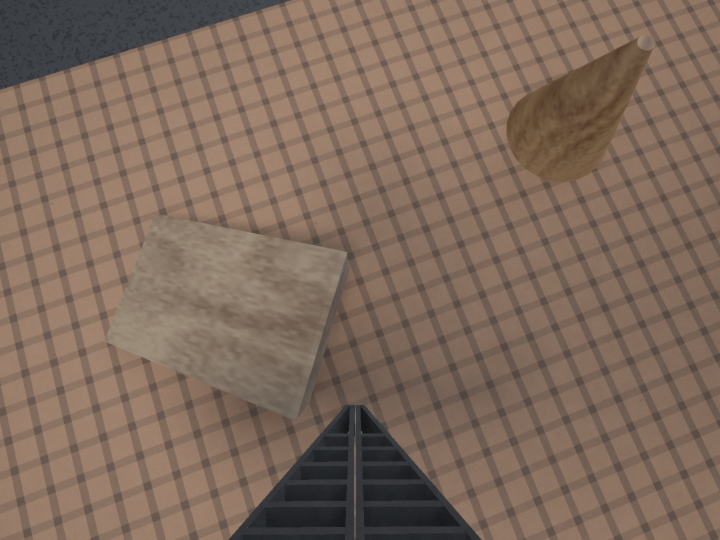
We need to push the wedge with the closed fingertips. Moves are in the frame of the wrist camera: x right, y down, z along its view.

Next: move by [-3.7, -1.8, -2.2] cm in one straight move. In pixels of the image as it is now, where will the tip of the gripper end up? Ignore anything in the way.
[230, 383]

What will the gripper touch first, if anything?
The wedge
